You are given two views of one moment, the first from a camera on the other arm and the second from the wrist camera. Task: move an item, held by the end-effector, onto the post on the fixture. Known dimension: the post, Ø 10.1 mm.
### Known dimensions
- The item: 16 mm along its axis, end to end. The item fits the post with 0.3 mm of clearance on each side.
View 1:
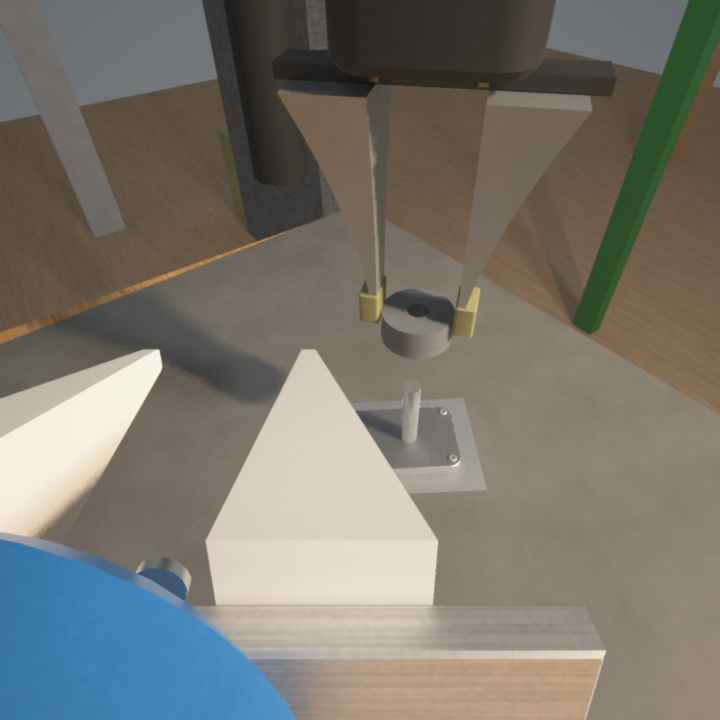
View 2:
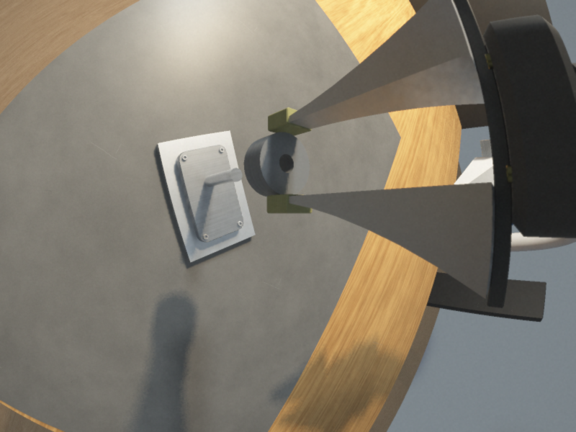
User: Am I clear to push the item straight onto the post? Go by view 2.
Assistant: Yes. It's lined up and straight, so push it straight on.
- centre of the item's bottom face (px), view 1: (416, 335)
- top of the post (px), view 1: (412, 386)
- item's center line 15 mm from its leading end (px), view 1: (417, 312)
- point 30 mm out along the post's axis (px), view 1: (415, 348)
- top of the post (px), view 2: (236, 174)
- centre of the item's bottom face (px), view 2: (269, 167)
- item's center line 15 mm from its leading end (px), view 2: (285, 163)
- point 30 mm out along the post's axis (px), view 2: (260, 169)
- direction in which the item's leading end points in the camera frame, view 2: [-0.66, -0.01, 0.76]
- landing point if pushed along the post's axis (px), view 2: (236, 174)
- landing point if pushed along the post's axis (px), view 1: (412, 386)
